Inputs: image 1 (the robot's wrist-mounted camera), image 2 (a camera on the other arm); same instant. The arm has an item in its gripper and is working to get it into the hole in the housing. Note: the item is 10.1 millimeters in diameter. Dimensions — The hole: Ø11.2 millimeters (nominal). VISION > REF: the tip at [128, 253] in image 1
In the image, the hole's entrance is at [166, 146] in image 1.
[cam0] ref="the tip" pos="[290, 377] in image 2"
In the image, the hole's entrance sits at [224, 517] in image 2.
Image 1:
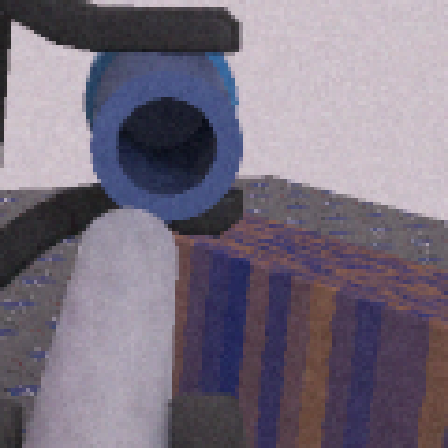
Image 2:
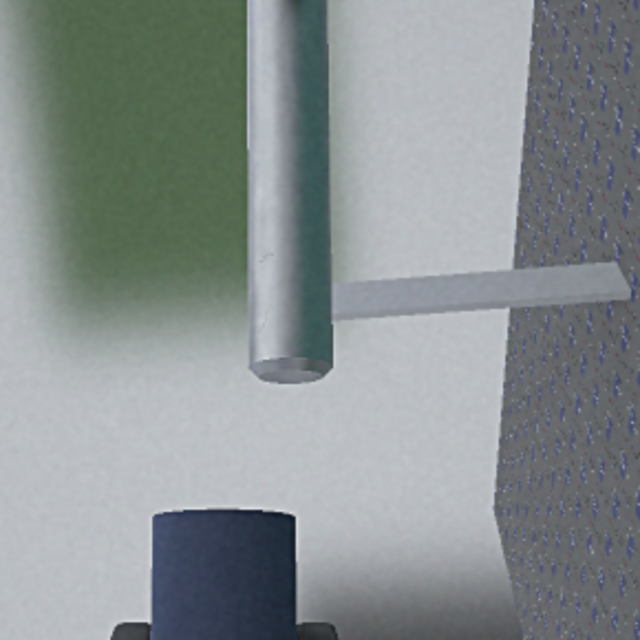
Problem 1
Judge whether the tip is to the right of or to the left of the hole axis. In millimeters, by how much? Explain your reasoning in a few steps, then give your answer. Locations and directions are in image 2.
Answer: Tip at [290, 377], hole at [224, 517]
Gap along the axis ≈ 16.2 mm
Pushed straight in, it lands at [292, 513]
Its miss has a component of 67.9 px to the right
Scale that way ≈ 8.51 px/mm
Offset = 67.9 / 8.51 = 8.0 mm
Answer: right, 8.0 mm

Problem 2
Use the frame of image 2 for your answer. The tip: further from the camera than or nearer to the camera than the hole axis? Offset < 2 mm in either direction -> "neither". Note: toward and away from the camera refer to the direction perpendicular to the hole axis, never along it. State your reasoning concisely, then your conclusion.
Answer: Tip at [290, 377], hole at [224, 517]
Gap along the axis ≈ 16.2 mm
Pushed straight in, it lands at [292, 513]
Its miss has a component of 4.1 px nearer to the camera
Scale that way ≈ 0.94 px/mm
Offset = 4.1 / 0.94 = 4.4 mm
Answer: nearer

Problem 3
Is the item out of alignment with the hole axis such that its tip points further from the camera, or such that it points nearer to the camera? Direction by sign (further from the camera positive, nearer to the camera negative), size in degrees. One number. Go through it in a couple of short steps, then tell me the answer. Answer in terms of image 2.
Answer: Tip at [290, 377]
30 mm back along its center line: [288, 138]
If it were straight, that would be at [288, 143]
The difference has a component of 4.8 px nearer to the camera
At about 4.01 px/mm, that's 4.8 / 4.01 = 1.2 mm
Its back end leans asin(1.2 / 30) = 2° that way, so its tip points further from the camera
Answer: 2

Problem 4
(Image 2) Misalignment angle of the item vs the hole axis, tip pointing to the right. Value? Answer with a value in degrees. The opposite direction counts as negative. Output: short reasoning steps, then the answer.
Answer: Tip at [290, 377]
30 mm back along its center line: [288, 138]
If it were straight, that would be at [288, 143]
The difference has a component of 0.2 px to the left
At about 8.09 px/mm, that's 0.2 / 8.09 = 0.0 mm
Its back end leans asin(0.0 / 30) = 0° that way
Answer: 0

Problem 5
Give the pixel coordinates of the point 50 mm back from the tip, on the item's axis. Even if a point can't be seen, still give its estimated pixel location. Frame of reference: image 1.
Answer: [100, 427]

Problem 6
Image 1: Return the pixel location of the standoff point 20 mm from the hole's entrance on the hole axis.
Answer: [171, 184]

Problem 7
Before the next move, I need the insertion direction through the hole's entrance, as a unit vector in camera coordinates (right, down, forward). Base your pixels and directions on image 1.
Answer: [-0.01, -0.14, 0.99]

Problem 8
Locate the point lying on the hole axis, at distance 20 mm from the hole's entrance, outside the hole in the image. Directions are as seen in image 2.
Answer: [224, 356]

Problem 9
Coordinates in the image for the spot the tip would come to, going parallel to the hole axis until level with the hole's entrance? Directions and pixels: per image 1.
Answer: [128, 216]

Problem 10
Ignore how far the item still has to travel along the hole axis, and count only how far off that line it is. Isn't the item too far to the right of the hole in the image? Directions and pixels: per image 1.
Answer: No

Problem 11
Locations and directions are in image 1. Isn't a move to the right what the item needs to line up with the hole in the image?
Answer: Yes
